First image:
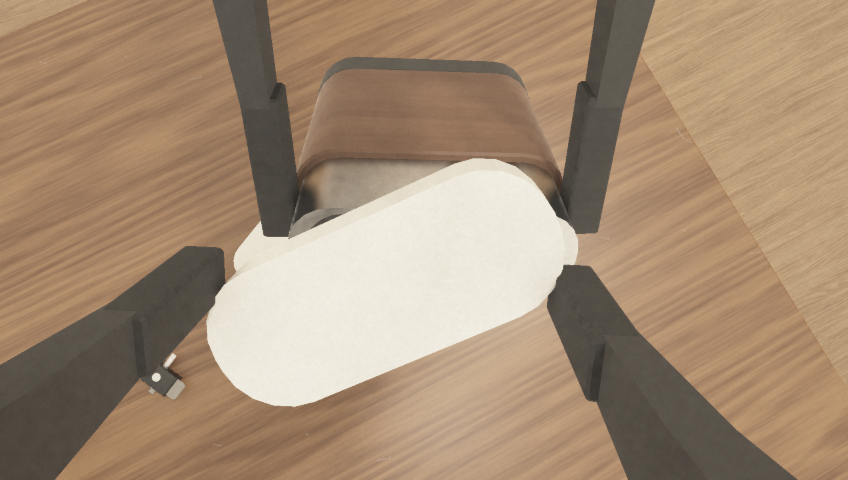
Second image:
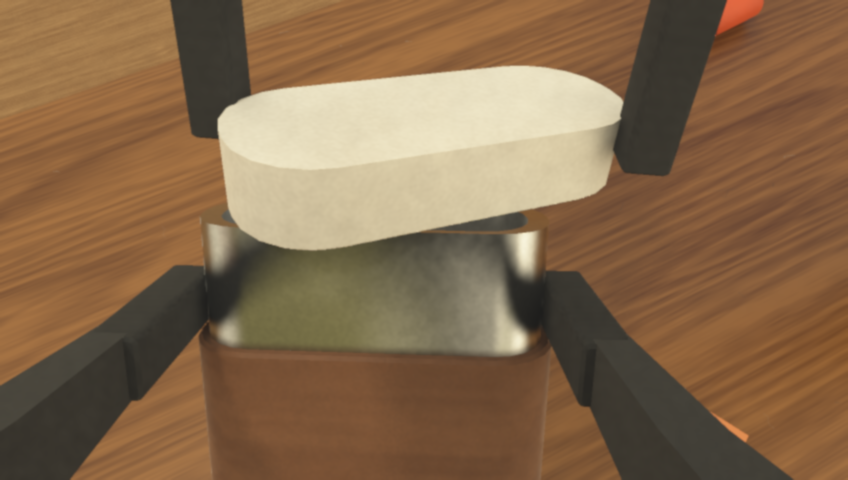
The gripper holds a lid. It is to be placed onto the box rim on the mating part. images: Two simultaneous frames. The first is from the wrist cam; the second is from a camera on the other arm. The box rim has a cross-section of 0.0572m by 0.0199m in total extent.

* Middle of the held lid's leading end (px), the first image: [387, 271]
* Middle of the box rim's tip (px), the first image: [433, 253]
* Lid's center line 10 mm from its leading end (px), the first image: [382, 290]
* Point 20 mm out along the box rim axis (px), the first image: [438, 321]
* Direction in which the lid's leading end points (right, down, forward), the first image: [0.02, -0.28, 0.96]
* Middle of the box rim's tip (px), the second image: [375, 214]
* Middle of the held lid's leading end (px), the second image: [430, 179]
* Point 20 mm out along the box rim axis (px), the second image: [374, 91]
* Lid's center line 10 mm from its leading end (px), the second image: [435, 123]
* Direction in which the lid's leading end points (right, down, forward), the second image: [-0.07, 0.82, 0.57]
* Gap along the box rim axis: 6.1 mm
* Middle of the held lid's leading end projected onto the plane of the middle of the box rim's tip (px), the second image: [430, 216]
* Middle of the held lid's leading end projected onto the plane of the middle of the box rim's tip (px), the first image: [387, 252]

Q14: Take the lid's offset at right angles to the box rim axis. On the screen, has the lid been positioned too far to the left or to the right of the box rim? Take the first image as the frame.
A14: It has been positioned too far to the left.

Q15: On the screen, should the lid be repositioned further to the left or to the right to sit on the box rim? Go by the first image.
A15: It should be repositioned further to the right.

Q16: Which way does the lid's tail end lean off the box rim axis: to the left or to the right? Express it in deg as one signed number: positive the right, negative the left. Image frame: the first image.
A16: -3

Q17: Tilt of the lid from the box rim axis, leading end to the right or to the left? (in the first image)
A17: Right

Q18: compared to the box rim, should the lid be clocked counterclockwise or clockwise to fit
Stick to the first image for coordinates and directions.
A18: clockwise

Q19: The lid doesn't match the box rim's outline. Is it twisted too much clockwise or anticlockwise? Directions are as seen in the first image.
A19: anticlockwise

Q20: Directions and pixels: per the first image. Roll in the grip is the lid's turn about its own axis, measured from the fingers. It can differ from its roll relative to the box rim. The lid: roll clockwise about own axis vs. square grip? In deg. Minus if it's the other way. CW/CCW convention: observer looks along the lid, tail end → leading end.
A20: -28

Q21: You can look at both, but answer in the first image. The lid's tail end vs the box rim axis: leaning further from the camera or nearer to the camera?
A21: Nearer

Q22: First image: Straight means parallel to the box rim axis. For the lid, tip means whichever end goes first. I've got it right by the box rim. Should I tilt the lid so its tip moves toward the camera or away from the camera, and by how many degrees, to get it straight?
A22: Tip toward the camera, 19°
